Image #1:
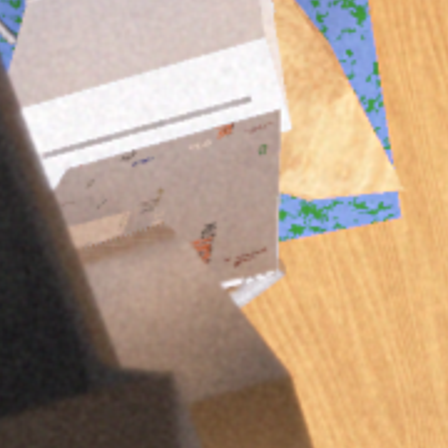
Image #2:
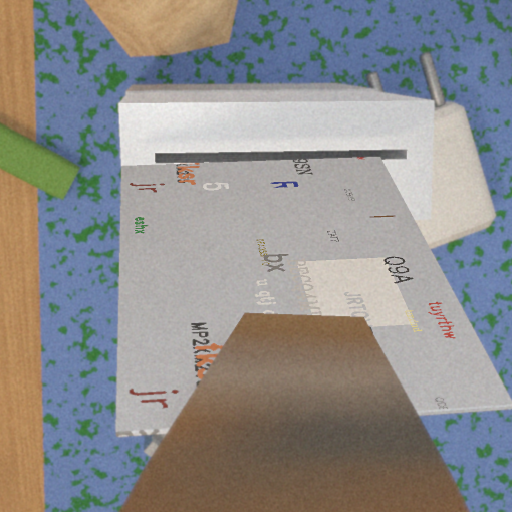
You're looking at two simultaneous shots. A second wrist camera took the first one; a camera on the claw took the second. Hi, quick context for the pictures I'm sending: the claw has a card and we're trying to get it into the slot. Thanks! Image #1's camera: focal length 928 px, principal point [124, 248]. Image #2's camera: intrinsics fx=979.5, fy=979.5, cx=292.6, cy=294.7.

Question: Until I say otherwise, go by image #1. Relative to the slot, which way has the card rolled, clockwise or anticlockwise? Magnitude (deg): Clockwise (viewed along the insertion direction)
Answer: 1° anticlockwise
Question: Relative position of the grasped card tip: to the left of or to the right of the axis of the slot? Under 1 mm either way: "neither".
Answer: Right
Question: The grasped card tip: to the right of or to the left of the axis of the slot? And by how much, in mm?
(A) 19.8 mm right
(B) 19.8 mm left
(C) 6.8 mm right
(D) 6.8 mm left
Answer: C
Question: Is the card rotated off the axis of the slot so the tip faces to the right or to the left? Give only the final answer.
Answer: Right
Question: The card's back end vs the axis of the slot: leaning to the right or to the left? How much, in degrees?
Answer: 7° left
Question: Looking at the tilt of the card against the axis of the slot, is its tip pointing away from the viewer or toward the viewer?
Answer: Away
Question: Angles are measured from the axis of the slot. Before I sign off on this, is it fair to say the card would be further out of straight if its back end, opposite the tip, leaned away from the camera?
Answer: No
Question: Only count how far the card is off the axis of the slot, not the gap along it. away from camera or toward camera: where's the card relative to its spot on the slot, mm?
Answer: toward camera, 2.8 mm
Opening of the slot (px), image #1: [143, 128]
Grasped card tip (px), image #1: [170, 140]
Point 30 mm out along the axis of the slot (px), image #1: [139, 203]
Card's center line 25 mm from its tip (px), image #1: [157, 176]
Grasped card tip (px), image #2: [253, 162]
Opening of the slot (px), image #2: [282, 155]
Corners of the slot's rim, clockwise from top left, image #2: [155, 152], [406, 148], [405, 159], [155, 163]
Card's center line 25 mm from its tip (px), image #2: [267, 216]
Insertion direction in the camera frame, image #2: [-0.13, -0.23, 0.96]
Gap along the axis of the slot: 9.1 mm
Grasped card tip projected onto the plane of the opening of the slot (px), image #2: [249, 158]
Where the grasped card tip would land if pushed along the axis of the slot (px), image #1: [171, 119]
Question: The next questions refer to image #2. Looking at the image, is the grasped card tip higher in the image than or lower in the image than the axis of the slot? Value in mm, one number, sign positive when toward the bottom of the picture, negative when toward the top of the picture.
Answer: 0.4
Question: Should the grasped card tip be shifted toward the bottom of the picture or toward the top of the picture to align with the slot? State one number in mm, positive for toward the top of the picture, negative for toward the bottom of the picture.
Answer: 0.4
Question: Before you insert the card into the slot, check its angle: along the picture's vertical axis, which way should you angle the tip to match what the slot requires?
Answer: Down
